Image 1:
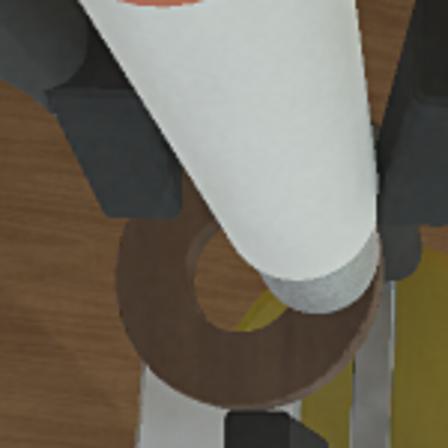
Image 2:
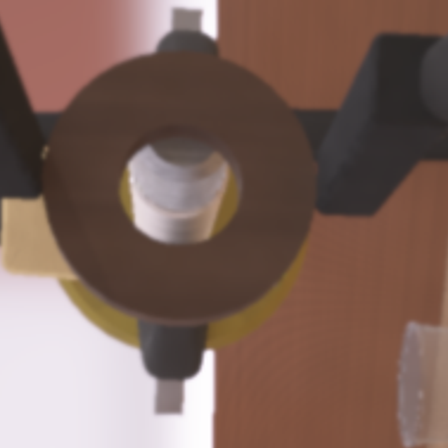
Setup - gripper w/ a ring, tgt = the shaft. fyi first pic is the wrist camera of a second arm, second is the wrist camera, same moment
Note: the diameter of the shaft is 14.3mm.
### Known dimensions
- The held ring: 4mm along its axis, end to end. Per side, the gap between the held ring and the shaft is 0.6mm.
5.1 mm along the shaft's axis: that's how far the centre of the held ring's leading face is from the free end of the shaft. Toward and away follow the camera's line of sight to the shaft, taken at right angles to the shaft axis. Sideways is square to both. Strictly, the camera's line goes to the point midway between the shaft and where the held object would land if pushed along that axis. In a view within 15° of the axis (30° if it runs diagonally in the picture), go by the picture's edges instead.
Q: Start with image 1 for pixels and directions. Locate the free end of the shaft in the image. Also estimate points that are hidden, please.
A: (320, 257)
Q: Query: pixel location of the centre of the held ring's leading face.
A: (242, 270)
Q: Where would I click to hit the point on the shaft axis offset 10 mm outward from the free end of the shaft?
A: (326, 276)
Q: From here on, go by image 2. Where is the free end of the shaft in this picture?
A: (183, 126)
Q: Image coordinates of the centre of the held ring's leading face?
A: (179, 195)
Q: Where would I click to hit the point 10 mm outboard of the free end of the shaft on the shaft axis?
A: (186, 103)
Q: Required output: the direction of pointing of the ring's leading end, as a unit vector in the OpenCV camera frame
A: [-0.06, 0.06, 1.00]
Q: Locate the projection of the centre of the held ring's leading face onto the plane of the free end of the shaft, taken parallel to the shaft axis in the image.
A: (178, 203)
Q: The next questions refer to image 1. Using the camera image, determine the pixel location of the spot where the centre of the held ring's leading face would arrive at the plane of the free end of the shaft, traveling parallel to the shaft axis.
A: (235, 260)
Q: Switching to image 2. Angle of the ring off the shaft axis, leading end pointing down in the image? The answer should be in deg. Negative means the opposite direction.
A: +7
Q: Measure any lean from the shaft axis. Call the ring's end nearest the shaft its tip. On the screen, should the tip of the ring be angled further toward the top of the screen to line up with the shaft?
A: Yes
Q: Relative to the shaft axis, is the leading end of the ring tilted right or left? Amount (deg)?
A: 1° left
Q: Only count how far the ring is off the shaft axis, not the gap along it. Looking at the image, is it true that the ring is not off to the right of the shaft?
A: Yes
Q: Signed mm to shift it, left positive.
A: -1 mm
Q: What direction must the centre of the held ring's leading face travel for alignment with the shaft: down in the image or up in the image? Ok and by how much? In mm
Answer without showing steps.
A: 10 mm up
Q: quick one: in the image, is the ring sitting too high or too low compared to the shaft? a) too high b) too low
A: b
